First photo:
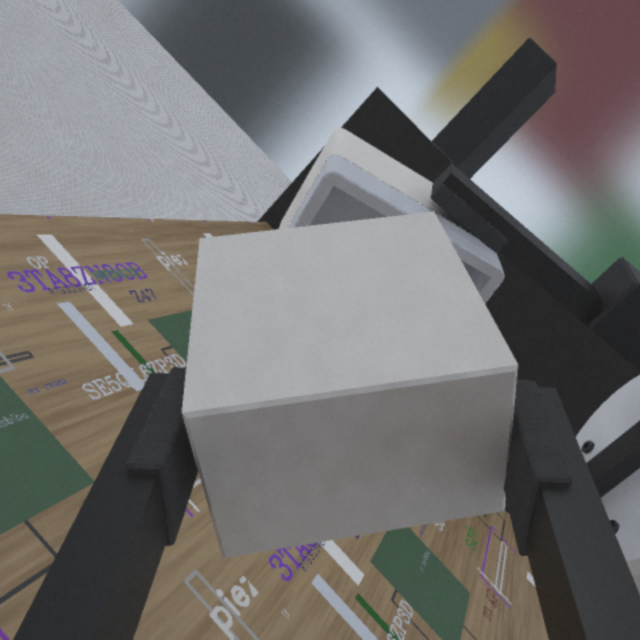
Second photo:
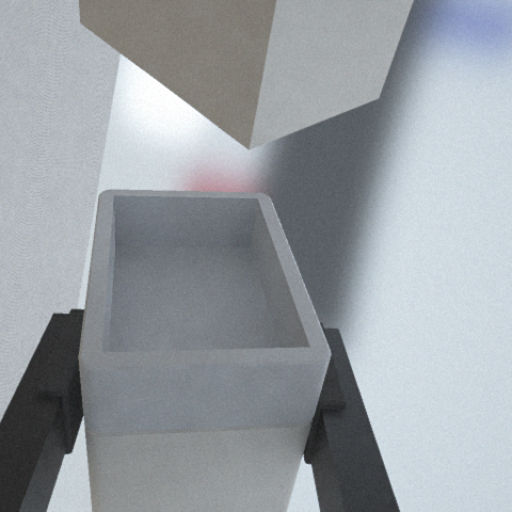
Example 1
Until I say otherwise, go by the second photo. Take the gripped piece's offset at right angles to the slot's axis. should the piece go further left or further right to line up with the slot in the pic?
further left

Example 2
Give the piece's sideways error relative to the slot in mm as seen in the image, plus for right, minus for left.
+2 mm

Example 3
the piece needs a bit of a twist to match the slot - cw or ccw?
cw

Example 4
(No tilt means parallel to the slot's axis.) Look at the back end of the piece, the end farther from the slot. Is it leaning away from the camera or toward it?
Toward it

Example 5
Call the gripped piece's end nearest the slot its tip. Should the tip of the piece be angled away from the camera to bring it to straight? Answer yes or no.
no

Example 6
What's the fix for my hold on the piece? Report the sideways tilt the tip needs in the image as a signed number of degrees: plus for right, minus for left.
2°

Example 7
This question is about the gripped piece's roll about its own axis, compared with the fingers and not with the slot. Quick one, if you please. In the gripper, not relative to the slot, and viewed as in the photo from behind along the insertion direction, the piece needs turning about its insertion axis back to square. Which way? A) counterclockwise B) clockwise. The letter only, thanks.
B

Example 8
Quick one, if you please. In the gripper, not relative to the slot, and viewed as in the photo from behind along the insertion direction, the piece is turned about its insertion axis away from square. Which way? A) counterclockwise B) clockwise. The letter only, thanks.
A

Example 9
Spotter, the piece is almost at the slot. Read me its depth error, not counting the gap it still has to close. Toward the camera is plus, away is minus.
-17 mm

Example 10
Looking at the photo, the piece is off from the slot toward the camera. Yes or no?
No

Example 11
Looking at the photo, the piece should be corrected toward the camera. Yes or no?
Yes
